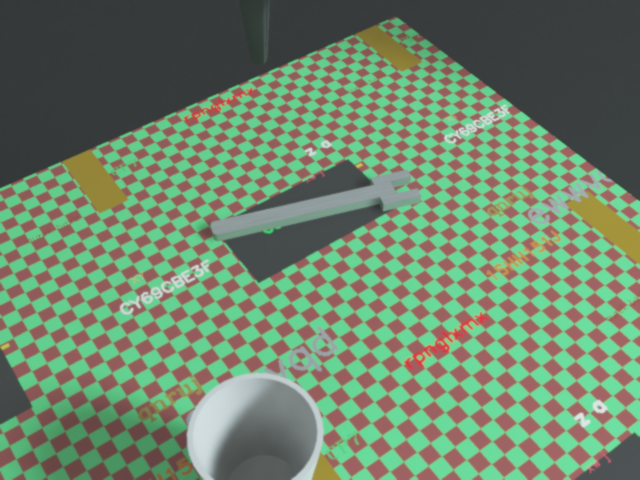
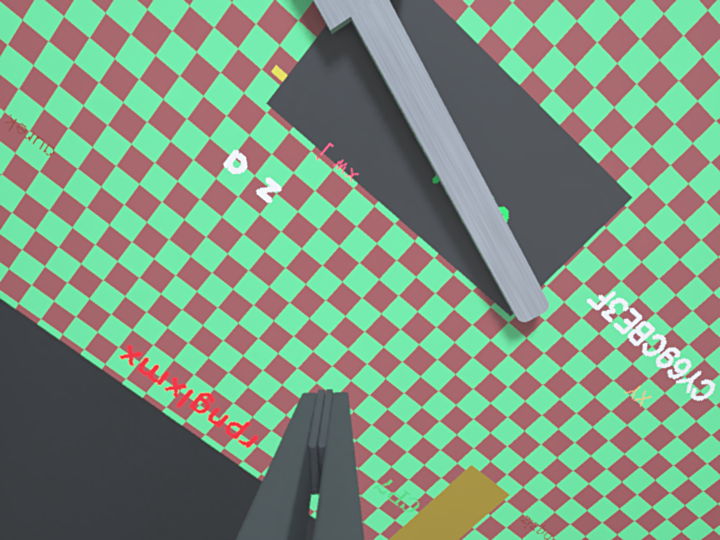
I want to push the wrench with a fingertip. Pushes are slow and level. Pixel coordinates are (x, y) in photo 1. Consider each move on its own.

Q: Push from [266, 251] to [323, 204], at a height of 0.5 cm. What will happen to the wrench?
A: It slides, and turns clockwise by about 10° (seen from above).

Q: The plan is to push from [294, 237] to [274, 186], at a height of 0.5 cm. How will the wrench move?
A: It slides, and turns clockwise by about 30° (seen from above).

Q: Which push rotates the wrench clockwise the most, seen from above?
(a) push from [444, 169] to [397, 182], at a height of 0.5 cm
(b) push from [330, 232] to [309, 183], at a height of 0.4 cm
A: (b)

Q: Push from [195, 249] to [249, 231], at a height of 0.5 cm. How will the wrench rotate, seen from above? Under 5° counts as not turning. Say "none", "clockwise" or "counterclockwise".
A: none

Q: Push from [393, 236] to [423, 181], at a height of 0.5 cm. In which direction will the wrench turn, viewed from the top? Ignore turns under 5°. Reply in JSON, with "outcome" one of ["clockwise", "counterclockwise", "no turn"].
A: {"outcome": "counterclockwise"}

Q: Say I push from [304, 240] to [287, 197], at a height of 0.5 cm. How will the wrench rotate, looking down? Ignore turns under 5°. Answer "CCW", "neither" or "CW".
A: CW

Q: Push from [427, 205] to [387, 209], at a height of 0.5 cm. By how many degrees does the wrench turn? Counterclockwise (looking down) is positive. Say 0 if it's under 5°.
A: 0

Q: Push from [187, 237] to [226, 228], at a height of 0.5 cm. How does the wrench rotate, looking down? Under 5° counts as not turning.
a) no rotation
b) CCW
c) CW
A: a
